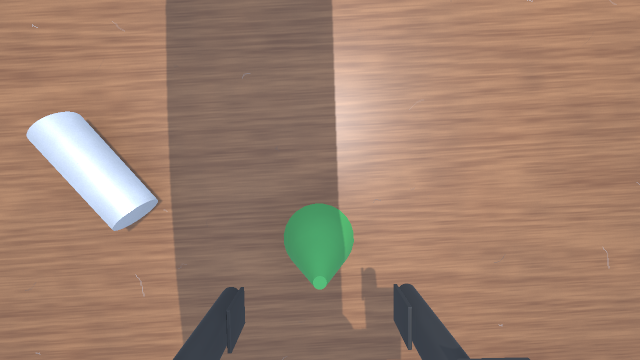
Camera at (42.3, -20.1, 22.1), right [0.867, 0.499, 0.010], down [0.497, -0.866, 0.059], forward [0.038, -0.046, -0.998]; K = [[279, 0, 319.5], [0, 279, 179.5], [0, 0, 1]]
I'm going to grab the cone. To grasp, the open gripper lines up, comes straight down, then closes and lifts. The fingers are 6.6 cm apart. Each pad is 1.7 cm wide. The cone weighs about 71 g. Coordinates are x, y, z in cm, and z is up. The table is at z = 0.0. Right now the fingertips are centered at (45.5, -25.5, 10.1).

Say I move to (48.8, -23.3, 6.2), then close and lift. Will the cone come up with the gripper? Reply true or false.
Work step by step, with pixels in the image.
Open fingertips: (330, 266) and (443, 264)
Their height above the table: 6.2 cm
Way in: a finger hits the cone at (326, 283).
Answer: false

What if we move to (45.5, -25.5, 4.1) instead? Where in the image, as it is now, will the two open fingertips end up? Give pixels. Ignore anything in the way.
(268, 258) and (368, 256)

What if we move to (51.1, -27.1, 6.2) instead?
(330, 340) and (441, 337)

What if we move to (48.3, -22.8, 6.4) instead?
(325, 257) and (440, 255)

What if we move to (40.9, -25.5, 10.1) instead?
(153, 254) and (304, 251)

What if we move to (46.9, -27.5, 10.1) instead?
(250, 358) and (396, 355)

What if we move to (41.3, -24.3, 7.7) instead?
(196, 223) and (323, 221)

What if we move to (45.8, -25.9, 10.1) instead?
(245, 315) and (393, 312)
